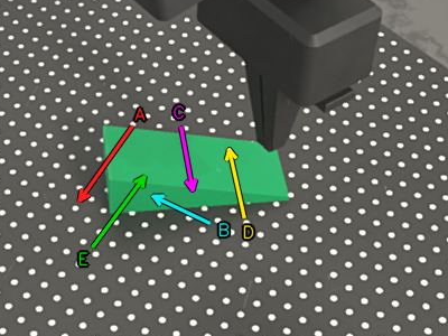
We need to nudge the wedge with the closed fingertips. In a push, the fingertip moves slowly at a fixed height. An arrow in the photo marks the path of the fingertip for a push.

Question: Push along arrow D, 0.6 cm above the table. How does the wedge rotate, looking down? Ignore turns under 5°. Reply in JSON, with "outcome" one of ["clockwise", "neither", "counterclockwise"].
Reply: {"outcome": "counterclockwise"}
